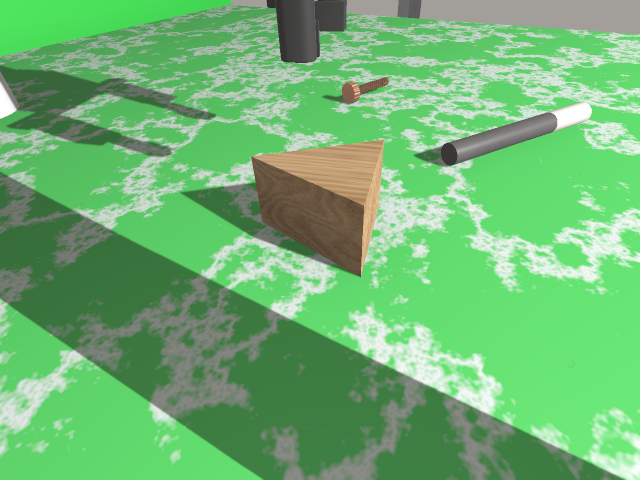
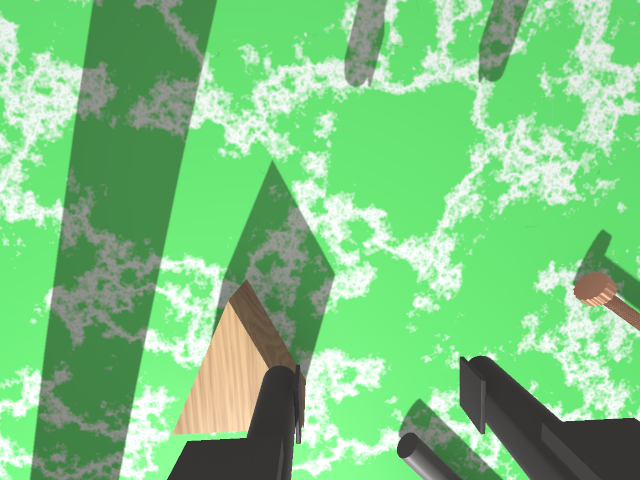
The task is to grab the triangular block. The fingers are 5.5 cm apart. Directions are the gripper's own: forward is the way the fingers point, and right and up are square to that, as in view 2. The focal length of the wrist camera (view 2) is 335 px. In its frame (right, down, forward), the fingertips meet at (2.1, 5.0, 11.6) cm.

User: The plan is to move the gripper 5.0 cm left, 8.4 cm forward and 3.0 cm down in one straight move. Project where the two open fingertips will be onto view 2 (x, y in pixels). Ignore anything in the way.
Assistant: (225, 362) and (316, 357)

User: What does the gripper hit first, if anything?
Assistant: The triangular block

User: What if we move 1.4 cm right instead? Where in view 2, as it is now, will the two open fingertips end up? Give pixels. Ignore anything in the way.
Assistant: (340, 386) and (497, 378)
